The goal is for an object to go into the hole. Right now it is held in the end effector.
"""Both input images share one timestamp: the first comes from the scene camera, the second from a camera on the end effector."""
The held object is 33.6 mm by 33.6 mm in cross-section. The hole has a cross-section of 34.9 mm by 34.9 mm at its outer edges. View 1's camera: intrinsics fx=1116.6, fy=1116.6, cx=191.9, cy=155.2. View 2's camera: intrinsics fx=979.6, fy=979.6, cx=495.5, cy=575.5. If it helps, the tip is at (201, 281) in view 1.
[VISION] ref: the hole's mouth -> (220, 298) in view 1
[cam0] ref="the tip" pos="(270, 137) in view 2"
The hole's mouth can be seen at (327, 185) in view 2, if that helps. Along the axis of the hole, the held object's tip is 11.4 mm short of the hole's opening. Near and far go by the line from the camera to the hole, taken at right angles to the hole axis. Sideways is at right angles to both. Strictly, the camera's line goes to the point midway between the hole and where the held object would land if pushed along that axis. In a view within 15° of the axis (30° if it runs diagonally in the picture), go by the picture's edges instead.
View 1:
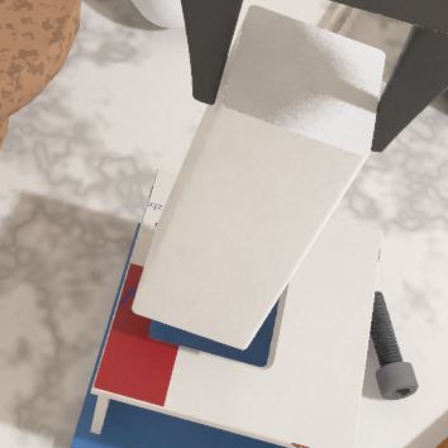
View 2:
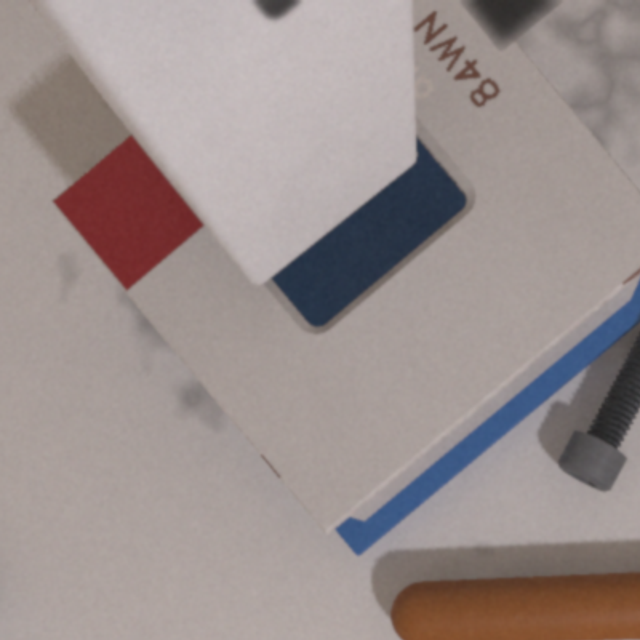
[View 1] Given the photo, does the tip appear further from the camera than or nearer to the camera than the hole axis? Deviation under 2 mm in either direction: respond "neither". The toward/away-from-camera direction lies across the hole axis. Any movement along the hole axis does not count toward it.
Nearer
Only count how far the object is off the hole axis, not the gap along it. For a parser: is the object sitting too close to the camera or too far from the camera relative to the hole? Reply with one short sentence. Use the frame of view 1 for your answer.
It is too close to the camera.
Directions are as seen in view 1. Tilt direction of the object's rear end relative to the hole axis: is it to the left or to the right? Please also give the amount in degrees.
5 degrees right
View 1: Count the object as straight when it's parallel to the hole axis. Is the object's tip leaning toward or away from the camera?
It's leaning toward the camera.
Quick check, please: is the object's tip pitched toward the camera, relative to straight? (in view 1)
Yes
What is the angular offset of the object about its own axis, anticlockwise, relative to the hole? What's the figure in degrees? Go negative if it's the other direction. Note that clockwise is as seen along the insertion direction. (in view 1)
-1
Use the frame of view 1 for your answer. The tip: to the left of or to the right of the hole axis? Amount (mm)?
7 mm left
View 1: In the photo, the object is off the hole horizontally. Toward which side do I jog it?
The right side
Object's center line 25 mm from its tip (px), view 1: (226, 234)
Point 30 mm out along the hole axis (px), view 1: (239, 244)
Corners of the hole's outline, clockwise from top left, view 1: (175, 234), (287, 265), (267, 366), (148, 334)
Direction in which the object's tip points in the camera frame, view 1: [-0.26, 0.59, 0.76]
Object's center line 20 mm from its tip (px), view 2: (247, 81)
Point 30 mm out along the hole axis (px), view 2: (287, 101)
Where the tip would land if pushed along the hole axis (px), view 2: (287, 166)
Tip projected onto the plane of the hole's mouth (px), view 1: (195, 301)
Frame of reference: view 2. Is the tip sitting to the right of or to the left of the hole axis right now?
Left
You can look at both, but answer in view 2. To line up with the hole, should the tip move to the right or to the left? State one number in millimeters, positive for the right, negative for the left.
5
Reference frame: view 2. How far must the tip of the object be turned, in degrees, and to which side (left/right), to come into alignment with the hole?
3 degrees, right
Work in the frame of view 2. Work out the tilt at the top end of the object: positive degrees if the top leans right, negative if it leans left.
+3°
